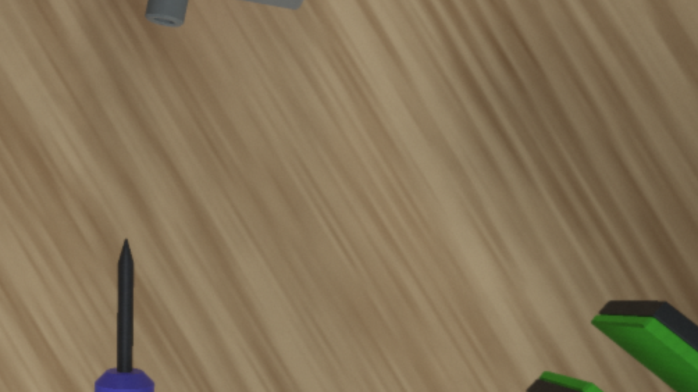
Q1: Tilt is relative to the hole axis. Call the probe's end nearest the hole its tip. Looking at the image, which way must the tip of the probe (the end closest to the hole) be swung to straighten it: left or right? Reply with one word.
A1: right
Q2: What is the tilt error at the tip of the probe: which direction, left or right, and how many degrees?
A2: Left, 11°
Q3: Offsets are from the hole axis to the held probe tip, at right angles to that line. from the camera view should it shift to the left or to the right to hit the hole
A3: to the left
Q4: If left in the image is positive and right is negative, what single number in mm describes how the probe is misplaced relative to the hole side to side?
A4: -1.1 mm
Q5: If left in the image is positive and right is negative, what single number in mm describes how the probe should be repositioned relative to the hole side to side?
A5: +1.1 mm
